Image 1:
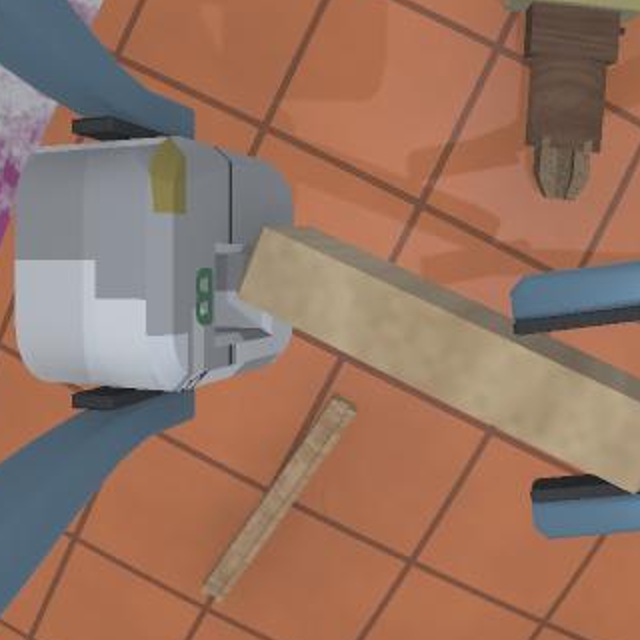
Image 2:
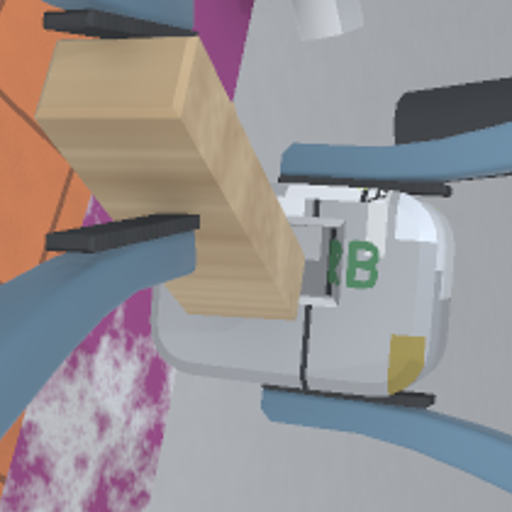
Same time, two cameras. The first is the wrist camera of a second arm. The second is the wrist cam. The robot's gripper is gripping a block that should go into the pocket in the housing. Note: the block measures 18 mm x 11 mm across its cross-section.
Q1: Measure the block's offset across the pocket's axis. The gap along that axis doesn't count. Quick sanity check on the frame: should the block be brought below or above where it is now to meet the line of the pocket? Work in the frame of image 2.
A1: Above
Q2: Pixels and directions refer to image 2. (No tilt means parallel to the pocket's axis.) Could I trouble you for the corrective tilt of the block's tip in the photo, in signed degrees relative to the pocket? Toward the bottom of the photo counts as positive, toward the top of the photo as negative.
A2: -23.6°
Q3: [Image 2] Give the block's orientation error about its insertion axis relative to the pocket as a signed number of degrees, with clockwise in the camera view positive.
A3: -2.9°
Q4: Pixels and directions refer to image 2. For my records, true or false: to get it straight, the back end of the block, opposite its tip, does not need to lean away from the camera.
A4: False
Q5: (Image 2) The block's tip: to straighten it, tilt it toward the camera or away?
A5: Toward, by 3.2°.
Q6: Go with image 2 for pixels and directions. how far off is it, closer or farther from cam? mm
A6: farther, 4.6 mm
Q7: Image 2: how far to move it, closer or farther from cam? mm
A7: closer, 4.6 mm
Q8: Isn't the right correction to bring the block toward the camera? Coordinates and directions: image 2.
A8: Yes
